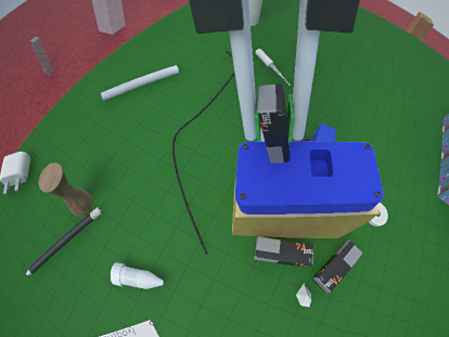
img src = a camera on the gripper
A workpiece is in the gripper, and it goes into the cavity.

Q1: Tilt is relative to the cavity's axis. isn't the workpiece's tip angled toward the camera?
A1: no
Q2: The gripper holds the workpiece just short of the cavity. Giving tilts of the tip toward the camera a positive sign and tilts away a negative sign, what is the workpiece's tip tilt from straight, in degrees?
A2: -2°
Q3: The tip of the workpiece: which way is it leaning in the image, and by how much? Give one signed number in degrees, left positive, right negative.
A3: -6°
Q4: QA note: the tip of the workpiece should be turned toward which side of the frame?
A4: Left
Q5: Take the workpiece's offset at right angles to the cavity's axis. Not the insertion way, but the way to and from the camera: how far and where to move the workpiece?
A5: 1 mm closer to the camera
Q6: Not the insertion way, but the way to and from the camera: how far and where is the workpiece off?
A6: 1 mm too far from the camera
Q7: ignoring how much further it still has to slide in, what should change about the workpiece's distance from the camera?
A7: make it closer
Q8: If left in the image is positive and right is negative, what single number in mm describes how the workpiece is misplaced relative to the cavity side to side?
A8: +30 mm
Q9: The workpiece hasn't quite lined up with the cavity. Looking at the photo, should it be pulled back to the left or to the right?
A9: It should be pulled back to the right.
